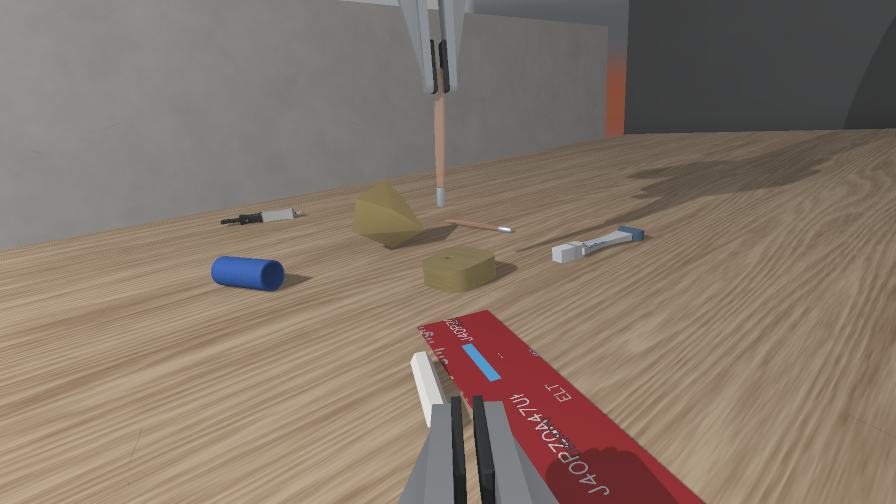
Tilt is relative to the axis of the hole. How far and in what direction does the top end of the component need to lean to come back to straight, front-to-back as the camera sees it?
3.3° away from the camera
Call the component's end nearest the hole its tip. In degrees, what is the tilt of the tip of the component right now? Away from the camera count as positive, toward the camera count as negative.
+3.3°
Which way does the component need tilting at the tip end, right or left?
Right
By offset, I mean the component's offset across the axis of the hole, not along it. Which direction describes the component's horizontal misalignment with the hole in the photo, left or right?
Left
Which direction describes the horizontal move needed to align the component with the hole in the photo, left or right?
Right
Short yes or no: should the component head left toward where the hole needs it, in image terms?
No
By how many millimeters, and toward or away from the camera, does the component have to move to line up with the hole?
6.5 mm toward the camera.
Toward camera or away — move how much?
6.5 mm toward the camera.
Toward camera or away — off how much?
6.5 mm away from the camera.
